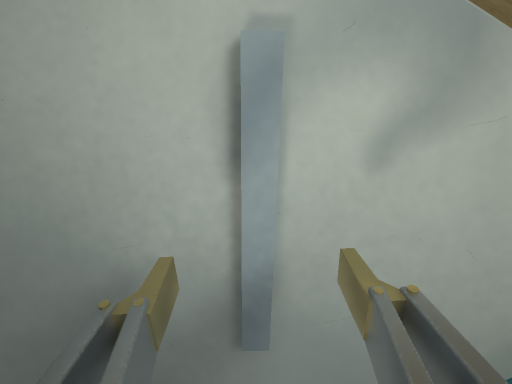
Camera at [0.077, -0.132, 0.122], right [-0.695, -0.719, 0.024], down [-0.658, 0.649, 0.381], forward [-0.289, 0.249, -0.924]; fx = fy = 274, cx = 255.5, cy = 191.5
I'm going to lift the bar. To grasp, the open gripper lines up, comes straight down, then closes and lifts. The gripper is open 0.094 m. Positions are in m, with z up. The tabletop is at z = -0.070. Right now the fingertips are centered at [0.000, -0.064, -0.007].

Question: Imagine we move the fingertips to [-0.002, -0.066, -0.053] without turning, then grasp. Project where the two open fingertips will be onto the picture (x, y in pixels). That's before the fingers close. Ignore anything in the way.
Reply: [195, 233] and [322, 227]

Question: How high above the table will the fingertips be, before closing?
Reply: 0.017 m

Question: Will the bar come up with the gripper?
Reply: No
